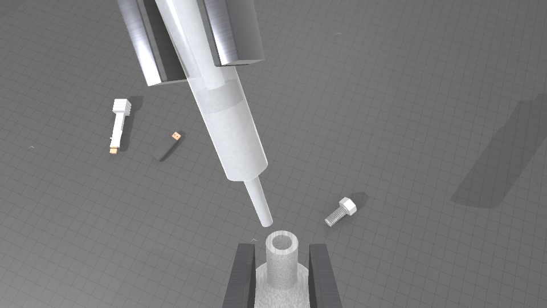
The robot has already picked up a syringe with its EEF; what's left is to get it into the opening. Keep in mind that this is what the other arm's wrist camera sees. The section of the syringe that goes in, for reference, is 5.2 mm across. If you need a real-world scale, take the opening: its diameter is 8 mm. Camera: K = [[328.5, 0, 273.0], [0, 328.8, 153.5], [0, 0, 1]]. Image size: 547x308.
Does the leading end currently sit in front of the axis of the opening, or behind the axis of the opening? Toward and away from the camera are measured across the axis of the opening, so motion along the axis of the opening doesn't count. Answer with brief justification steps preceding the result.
Leading end at x=267, y=223, opening at x=282, y=242
Gap along the axis ≈ 13.7 mm
Pushed straight in, it lands at x=268, y=249
Its miss has a component of 7.3 px toward the viewer
Scale that way ≈ 1.95 px/mm
Offset = 7.3 / 1.95 = 3.7 mm
Answer: In front
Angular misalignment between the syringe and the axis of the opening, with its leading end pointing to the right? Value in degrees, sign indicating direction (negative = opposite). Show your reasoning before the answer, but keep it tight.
Leading end at x=267, y=223
50 mm back along its center line: x=218, y=92
If it were straight, that would be at x=263, y=91
The difference has a component of 46.8 px to the left
At about 3.41 px/mm, that's 46.8 / 3.41 = 13.7 mm
Its rear end leans asin(13.7 / 50) = 16° that way, so its leading end points to the right
Answer: 16
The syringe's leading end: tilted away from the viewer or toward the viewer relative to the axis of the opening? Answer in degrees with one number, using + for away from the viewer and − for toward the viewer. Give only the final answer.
-7
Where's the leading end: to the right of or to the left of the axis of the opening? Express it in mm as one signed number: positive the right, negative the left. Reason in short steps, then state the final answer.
Leading end at x=267, y=223, opening at x=282, y=242
Gap along the axis ≈ 13.7 mm
Pushed straight in, it lands at x=268, y=249
Its miss has a component of 13.8 px to the left
Scale that way ≈ 2.57 px/mm
Offset = 13.8 / 2.57 = 5.4 mm
Answer: -5.4
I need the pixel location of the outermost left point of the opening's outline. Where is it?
x=271, y=242
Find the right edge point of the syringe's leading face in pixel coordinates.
x=273, y=221
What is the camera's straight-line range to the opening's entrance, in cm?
13.4 cm
